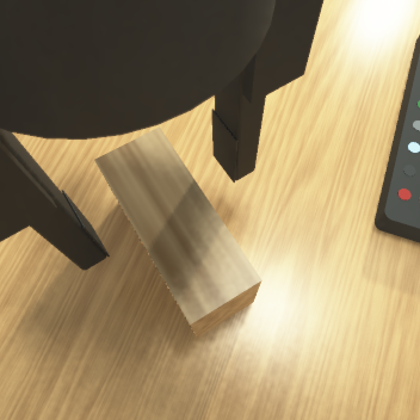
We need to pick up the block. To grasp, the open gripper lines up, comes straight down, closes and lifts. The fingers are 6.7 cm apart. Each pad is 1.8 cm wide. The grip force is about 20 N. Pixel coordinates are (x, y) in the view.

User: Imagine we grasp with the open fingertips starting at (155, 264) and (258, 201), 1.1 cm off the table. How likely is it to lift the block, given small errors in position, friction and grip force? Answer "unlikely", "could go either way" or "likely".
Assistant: could go either way
